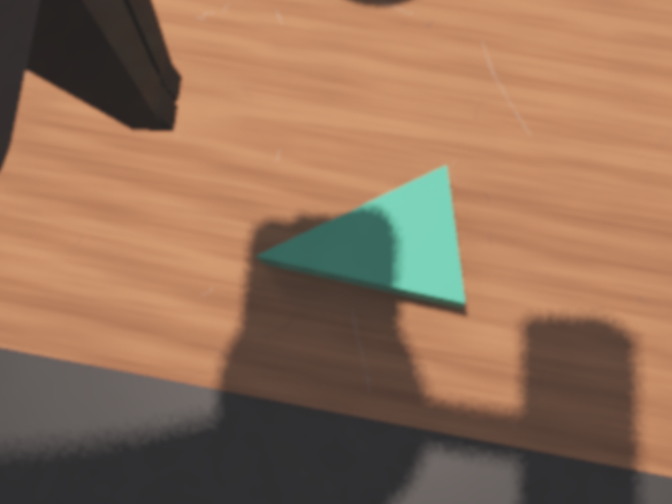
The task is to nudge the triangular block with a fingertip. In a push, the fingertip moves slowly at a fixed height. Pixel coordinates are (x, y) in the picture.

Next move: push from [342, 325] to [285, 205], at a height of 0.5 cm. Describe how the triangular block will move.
It slides, and turns clockwise by about 35° (seen from above).
